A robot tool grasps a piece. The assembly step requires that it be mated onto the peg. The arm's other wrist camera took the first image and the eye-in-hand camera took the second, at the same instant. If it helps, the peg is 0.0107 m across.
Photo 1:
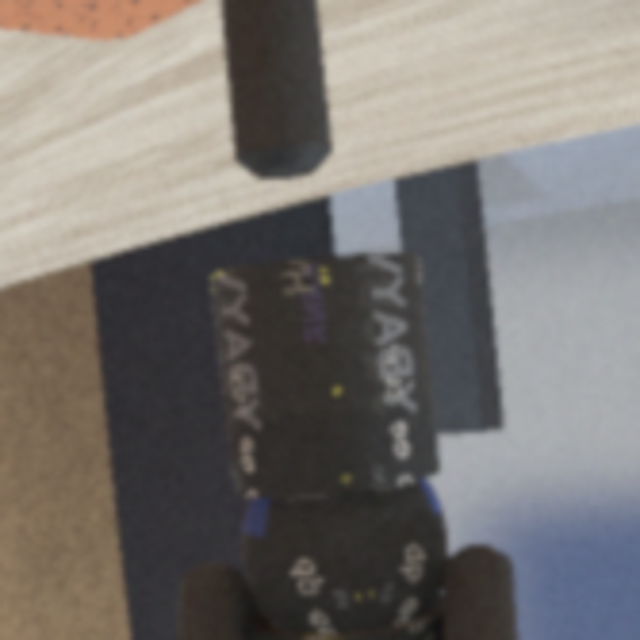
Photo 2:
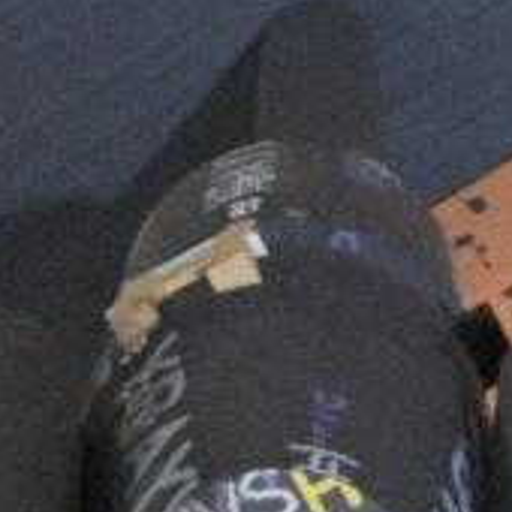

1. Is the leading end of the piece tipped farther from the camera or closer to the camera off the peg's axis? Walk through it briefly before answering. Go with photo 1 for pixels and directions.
If it were straight, the piece would be seen about 83° from end-on
It's seen about 86° from end-on
Its back end leans 86 - 83 = 3° farther from the camera, so its leading end points closer to the camera
=> Closer

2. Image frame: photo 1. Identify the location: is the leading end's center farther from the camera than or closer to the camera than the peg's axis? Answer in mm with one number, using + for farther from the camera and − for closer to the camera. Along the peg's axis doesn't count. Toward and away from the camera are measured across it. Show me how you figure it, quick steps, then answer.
Photo 1: leading end at (314, 265), peg at (285, 173)
Photo 2: leading end at (291, 306), peg at (323, 256)
Let g be the gap along the axis, d the offset away from photo 1's camera, and s the offset to the right in photo 1
s ≈ 2.1 mm
In photo 1 it looks 9.9 mm out along the axis: 0.98 g + 0.2 d = 9.9
In photo 2 it looks 3.2 mm out along the axis: 0.29 g - 0.94 d - 0.17 s = 3.2
Solving: g = 10.2 mm, d = -0.6 mm
=> -0.6
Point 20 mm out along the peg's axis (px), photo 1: (303, 358)
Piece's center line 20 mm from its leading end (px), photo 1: (334, 452)
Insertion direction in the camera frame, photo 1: [-0.10, -0.99, -0.12]
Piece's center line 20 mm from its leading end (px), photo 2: (288, 394)
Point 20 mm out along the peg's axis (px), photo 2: (325, 350)
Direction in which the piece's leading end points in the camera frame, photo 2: [0.04, -0.25, 0.97]
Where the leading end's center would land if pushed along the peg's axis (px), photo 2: (292, 260)
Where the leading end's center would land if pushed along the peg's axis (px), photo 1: (304, 170)
